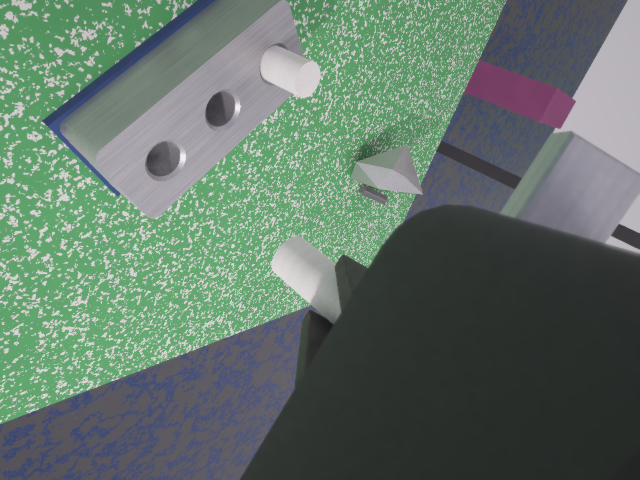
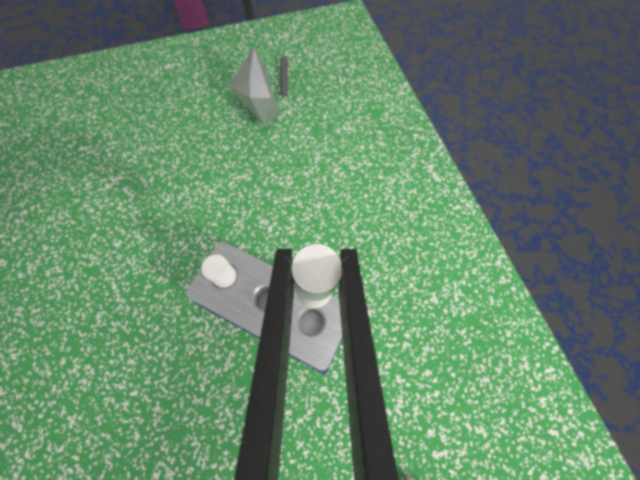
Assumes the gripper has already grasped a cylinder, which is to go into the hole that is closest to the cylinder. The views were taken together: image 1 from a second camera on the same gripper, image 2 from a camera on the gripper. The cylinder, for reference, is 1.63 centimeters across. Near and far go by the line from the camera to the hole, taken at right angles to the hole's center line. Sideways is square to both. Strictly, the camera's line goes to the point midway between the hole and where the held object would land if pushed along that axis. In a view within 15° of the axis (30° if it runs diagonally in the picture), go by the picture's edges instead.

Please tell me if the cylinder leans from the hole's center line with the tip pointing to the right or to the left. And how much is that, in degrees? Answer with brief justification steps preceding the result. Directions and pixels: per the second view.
Tip at (313,289)
30 mm back along its center line: (316,274)
If it were straight, that would be at (313,271)
The difference has a component of 3.0 px to the right
At about 2.83 px/mm, that's 3.0 / 2.83 = 1.1 mm
Its back end leans asin(1.1 / 30) = 2° that way, so its tip points to the left
Answer: left, 2°
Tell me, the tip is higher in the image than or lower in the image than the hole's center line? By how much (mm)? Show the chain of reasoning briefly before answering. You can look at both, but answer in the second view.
Tip at (313,289), hole at (311,321)
Gap along the axis ≈ 75.0 mm
Pushed straight in, it lands at (314,313)
Its miss has a component of 7.5 px toward the top of the picture
Scale that way ≈ 1.54 px/mm
Offset = 7.5 / 1.54 = 4.9 mm
Answer: higher, 4.9 mm
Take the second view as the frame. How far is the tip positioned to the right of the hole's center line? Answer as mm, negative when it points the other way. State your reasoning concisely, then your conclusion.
Tip at (313,289), hole at (311,321)
Gap along the axis ≈ 75.0 mm
Pushed straight in, it lands at (314,313)
Its miss has a component of 3.0 px to the right
Scale that way ≈ 1.5 px/mm
Offset = 3.0 / 1.5 = 2.0 mm
Answer: +2.0
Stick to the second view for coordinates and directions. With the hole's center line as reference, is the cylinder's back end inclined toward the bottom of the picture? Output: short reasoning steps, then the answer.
Tip at (313,289)
30 mm back along its center line: (316,274)
If it were straight, that would be at (313,271)
The difference has a component of 3.2 px toward the bottom of the picture
At about 2.75 px/mm, that's 3.2 / 2.75 = 1.2 mm
Its back end leans asin(1.2 / 30) = 2° that way, so its tip points toward the top of the picture
Answer: yes
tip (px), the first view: (288,255)
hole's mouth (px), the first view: (166,160)
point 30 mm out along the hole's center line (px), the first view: (207,191)
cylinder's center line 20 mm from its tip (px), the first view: (326,286)
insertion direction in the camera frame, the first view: [-0.72, -0.50, 0.48]
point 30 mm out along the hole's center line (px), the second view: (310,314)
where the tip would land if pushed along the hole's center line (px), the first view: (172,167)
